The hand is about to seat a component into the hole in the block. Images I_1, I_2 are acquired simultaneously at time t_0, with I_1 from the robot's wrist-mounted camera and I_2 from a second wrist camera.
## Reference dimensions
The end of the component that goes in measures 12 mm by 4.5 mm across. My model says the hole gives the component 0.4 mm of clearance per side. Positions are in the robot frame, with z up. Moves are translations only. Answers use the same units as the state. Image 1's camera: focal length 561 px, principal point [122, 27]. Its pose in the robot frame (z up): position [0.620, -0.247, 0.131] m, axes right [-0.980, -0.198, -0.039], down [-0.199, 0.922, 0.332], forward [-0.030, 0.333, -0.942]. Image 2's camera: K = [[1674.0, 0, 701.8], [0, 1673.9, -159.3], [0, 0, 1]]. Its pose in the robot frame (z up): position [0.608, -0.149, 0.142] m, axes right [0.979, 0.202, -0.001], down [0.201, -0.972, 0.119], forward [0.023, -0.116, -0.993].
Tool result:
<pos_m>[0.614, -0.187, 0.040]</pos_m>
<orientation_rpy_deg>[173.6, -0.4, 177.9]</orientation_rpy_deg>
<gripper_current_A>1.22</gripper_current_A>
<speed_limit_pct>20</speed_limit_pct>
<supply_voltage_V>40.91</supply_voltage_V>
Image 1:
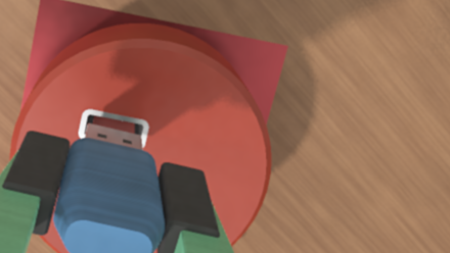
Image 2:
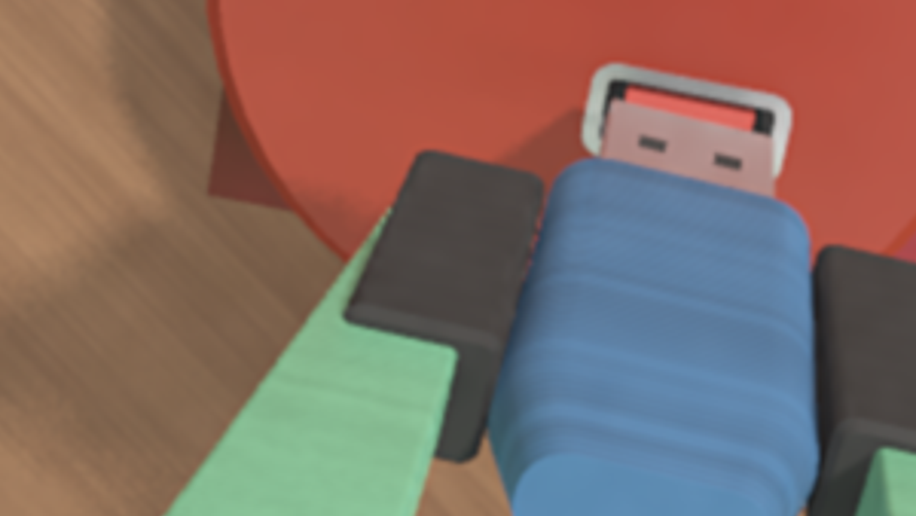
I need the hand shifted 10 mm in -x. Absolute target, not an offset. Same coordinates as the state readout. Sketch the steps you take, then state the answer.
Now at [0.614, -0.187, 0.040]
Move by [-0.010, 0.000, 0.000]
x: 0.614 - 0.010 = 0.604
y: -0.187 + 0.000 = -0.187
z: 0.040 + 0.000 = 0.040
Answer: [0.604, -0.187, 0.040]

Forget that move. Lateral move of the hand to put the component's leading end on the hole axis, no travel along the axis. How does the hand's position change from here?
[0.000, 0.000, 0.000]
